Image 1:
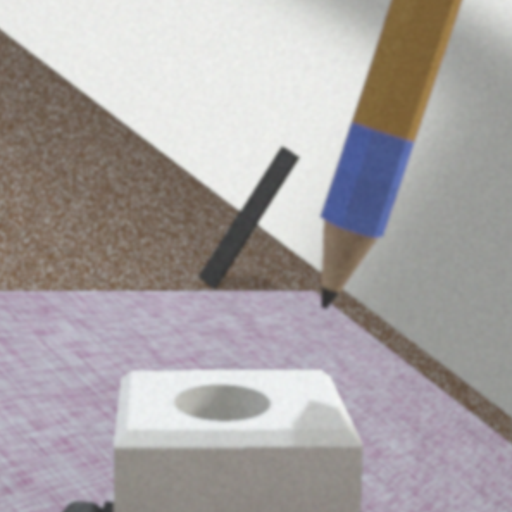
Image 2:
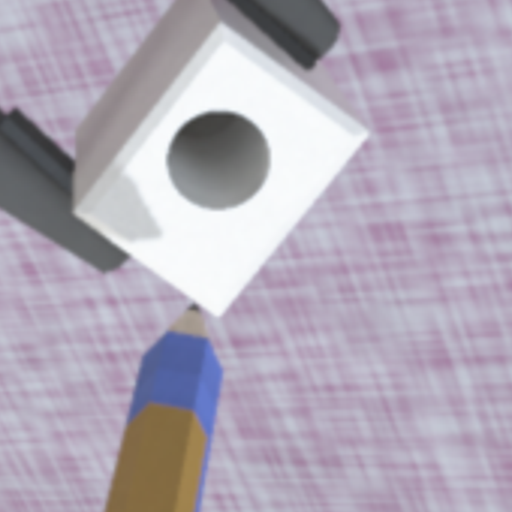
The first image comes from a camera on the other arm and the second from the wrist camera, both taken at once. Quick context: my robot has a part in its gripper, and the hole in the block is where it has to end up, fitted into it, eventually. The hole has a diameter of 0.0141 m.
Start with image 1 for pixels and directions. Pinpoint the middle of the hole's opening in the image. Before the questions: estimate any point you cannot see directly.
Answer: (222, 401)
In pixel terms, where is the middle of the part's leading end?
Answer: (324, 308)
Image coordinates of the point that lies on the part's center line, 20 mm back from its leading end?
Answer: (366, 181)
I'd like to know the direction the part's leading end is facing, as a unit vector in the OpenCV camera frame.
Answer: [-0.30, 0.95, 0.08]
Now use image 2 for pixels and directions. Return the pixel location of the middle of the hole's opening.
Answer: (218, 160)
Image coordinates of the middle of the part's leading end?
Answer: (194, 306)
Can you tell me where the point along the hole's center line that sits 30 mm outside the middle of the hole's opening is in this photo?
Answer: (238, 223)
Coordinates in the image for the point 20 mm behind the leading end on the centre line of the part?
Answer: (175, 397)
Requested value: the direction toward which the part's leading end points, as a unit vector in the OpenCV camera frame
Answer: [0.24, -0.46, 0.86]
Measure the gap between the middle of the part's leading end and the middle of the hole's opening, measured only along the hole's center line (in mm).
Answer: 12
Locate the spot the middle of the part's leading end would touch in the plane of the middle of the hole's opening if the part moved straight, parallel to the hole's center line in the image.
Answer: (189, 278)
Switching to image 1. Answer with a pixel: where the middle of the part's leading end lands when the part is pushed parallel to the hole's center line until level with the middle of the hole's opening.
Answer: (322, 383)
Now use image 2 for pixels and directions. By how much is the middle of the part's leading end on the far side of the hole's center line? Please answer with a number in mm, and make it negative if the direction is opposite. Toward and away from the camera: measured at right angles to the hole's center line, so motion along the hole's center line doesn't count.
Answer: +15
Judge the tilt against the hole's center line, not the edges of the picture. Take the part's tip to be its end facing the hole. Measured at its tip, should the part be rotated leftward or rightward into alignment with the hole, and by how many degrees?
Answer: Leftward, 13°
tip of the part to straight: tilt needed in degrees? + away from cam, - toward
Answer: +11°
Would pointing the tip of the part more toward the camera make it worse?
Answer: Yes
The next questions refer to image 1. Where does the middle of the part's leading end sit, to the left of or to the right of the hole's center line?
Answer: Right
